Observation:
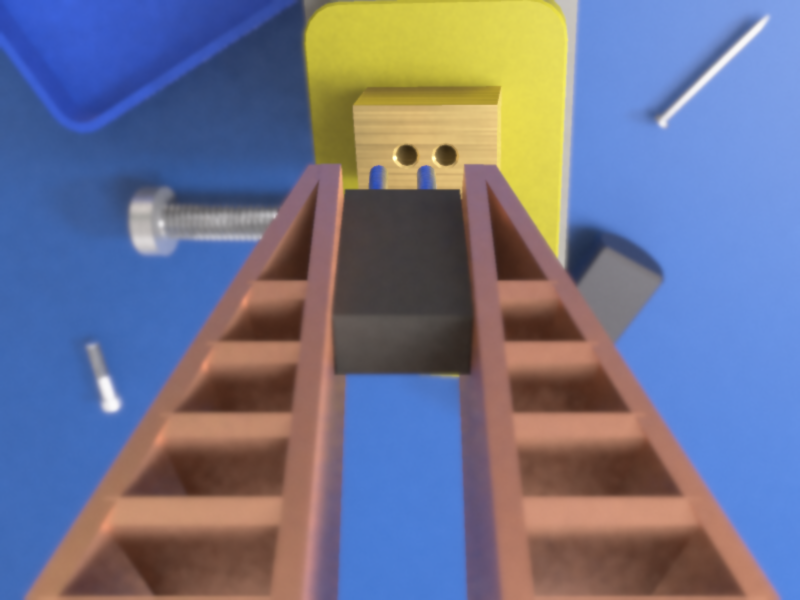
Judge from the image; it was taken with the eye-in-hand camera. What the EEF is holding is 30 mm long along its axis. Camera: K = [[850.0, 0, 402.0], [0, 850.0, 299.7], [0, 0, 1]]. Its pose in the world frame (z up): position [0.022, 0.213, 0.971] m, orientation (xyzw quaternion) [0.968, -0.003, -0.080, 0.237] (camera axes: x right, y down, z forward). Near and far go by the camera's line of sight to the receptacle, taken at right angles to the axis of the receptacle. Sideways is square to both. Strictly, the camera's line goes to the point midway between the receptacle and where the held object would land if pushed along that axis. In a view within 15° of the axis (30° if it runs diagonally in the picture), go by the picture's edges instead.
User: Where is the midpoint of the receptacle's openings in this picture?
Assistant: [425, 156]
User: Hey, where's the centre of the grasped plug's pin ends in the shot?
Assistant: [402, 173]
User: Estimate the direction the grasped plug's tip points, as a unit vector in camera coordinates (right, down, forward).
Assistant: [0.00, -0.59, 0.81]
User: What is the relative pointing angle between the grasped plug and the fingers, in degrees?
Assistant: 16°
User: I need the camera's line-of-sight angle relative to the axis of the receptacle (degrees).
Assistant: 19°
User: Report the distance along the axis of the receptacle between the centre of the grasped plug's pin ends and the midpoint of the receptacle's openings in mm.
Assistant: 18.3 mm
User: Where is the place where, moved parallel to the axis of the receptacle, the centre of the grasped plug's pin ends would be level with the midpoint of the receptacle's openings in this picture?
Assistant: [424, 125]
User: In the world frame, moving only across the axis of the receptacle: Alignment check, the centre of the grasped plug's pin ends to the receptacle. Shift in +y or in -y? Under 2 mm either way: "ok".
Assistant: -y
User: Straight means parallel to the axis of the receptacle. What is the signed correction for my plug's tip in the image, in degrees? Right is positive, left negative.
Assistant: 11°
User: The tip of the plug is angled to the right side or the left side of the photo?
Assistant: It is angled to the left side.
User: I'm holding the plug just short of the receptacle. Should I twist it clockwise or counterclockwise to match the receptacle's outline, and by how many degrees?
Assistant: Counterclockwise, 3 degrees.
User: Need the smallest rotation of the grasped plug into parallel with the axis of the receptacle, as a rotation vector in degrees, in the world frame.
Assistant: [-9, -8, 0]
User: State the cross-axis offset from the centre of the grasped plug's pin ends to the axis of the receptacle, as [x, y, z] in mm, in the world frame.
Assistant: [0.0, -4.0, 0.0]
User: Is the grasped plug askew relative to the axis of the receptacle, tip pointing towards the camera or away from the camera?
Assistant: Towards
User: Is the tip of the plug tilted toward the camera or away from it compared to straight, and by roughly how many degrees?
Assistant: Toward the camera, 4°
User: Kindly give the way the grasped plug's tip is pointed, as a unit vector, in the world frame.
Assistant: [-0.14, 0.15, -0.98]
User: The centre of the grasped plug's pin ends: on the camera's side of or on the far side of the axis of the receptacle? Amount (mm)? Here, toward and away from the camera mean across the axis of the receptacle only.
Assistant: Camera's side, 3.6 mm
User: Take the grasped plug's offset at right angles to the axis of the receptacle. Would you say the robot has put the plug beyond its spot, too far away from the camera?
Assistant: No
